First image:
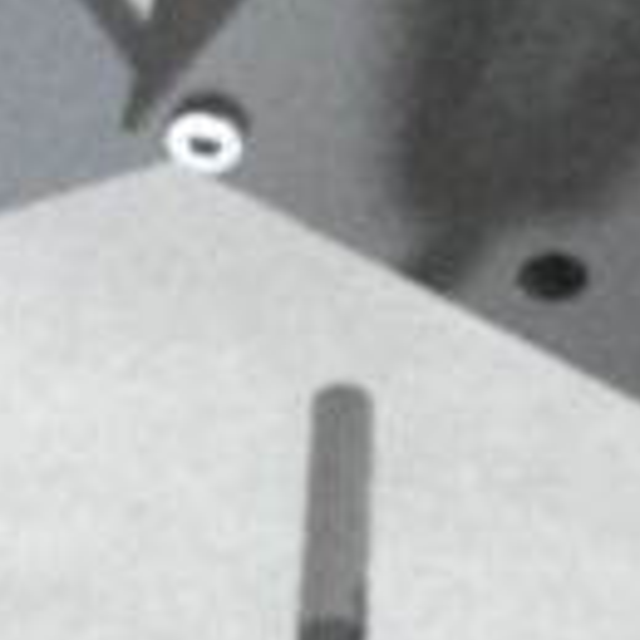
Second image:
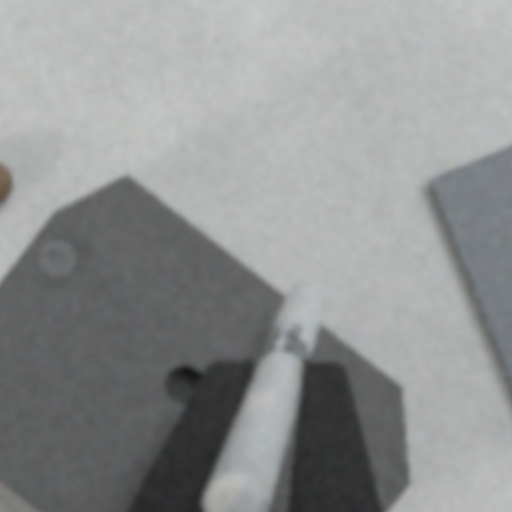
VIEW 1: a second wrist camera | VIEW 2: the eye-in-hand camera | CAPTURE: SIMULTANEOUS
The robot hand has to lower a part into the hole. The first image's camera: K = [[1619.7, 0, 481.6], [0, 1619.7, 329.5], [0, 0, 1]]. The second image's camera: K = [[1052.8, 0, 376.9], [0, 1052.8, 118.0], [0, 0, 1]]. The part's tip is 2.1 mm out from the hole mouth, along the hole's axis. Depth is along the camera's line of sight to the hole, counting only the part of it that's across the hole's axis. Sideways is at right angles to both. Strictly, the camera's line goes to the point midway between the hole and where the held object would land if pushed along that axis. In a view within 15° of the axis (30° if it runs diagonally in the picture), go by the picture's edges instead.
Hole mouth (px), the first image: [553, 277]
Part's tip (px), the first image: [343, 397]
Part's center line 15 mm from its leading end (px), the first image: [337, 517]
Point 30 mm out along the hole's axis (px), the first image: [559, 548]
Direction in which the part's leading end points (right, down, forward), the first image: [-0.02, -0.71, 0.70]
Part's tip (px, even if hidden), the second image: [307, 296]
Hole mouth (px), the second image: [185, 385]
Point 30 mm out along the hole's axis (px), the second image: [146, 454]
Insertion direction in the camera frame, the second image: [0.00, -0.07, 1.00]
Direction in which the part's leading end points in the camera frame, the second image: [0.03, -0.12, 0.99]
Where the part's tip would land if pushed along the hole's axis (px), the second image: [308, 293]
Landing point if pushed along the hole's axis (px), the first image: [345, 381]
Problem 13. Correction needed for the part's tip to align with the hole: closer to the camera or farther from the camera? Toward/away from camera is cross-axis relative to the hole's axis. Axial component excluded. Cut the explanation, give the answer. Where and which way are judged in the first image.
Closer
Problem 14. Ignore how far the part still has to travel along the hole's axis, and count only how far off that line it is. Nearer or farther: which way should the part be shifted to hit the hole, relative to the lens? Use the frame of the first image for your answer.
Nearer
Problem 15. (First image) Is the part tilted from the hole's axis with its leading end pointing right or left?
Left
